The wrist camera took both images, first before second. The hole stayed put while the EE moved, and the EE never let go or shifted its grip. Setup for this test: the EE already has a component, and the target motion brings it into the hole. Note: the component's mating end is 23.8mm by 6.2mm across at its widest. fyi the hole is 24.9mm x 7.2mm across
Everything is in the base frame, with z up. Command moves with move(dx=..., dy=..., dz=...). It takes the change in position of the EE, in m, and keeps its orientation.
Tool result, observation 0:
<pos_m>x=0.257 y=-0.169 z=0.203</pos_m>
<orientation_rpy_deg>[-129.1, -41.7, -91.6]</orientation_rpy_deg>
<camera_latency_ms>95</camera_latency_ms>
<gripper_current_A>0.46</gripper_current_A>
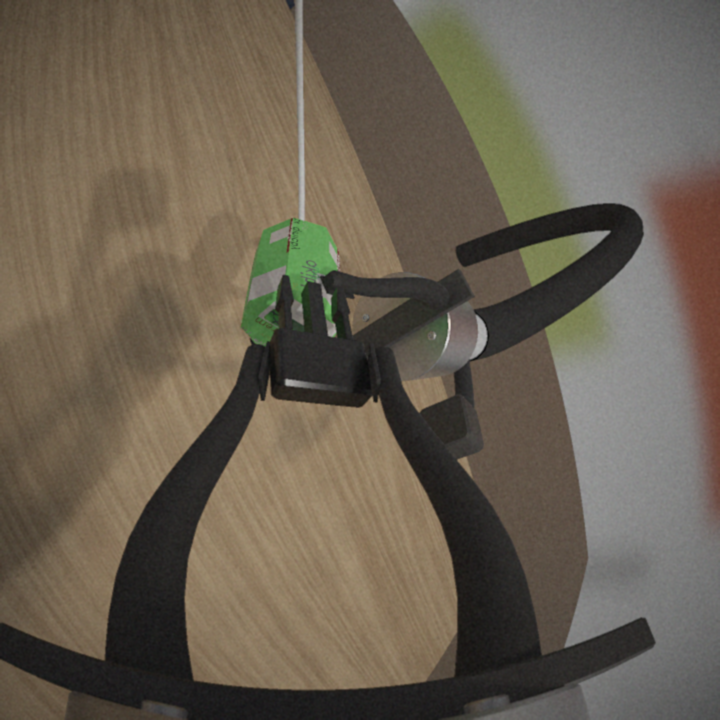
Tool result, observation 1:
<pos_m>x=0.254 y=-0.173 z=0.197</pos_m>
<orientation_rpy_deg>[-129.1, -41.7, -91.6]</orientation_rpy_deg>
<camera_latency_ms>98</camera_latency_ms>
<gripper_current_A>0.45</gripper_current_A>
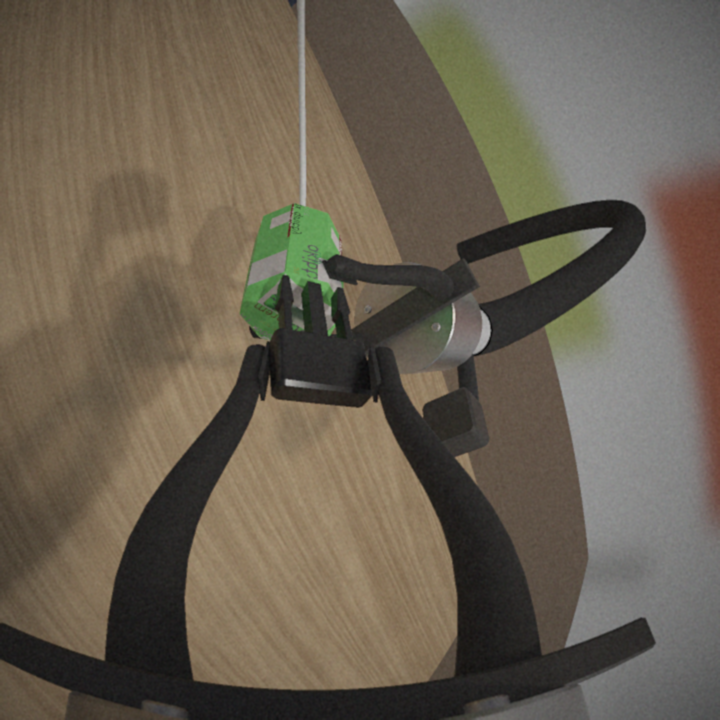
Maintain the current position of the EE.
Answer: move(dx=0.000, dy=0.000, dz=0.000)
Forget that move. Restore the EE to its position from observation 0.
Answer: move(dx=0.003, dy=0.004, dz=0.006)
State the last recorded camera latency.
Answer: 98 ms
